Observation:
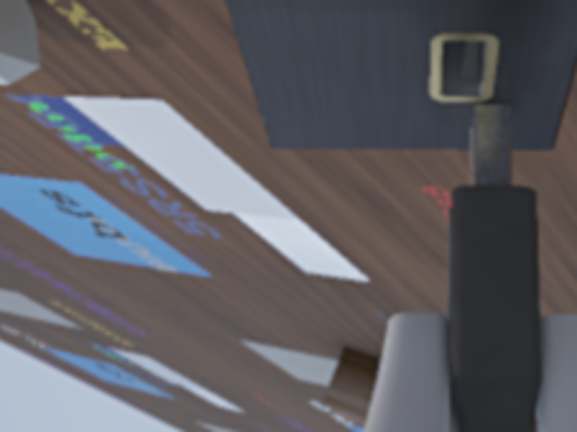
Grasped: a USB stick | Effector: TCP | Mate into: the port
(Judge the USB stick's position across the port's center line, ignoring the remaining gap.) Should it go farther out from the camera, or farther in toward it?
Farther in toward the camera, 13.6 mm.
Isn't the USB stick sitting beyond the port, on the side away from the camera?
Yes
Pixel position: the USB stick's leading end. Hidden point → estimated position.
(489,124)
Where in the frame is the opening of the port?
(463,69)
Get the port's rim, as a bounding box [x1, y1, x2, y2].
[439, 39, 489, 96]
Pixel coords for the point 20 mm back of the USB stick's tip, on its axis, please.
(490,273)
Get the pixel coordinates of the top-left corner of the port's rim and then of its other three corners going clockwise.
(441,39), (489,40), (482,96), (439,96)
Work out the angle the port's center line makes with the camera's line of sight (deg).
60
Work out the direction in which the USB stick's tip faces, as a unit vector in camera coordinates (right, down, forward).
[0.01, -0.93, 0.38]
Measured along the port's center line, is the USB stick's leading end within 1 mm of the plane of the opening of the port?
Yes
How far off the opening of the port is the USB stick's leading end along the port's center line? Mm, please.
0.2 mm
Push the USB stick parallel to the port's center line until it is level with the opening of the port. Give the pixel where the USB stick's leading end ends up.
(489,123)
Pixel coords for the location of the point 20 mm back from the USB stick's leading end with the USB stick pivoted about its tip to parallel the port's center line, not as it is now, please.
(493,272)
